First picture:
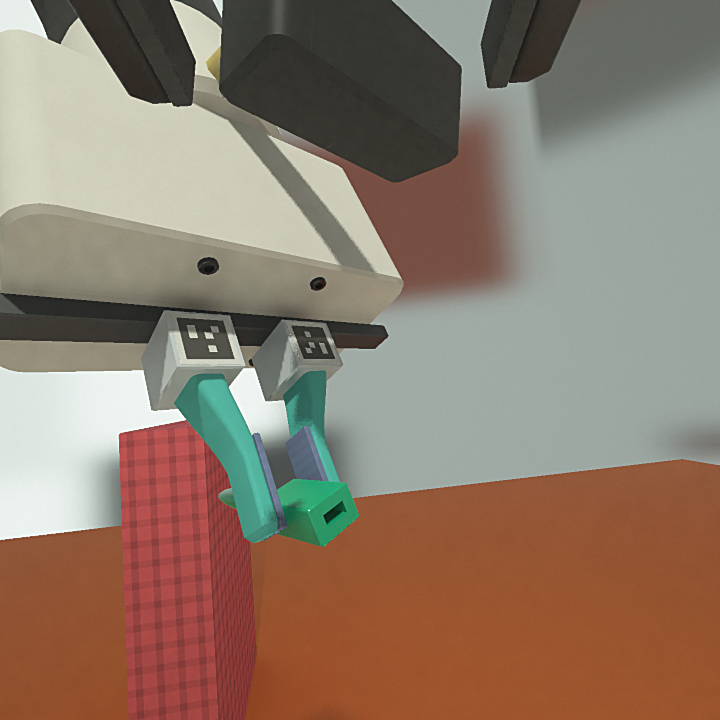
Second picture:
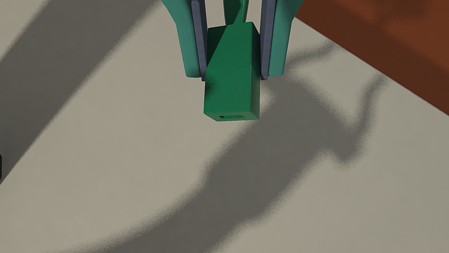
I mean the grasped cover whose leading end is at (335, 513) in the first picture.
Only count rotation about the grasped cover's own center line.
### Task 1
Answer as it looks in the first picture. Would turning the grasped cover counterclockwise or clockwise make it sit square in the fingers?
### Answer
Clockwise

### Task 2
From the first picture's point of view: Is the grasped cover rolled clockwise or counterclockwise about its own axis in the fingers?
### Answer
Counterclockwise

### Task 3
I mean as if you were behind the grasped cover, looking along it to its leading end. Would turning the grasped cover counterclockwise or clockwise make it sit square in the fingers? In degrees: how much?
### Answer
18 degrees counterclockwise

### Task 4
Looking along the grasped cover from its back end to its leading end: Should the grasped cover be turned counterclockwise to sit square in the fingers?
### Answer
Yes
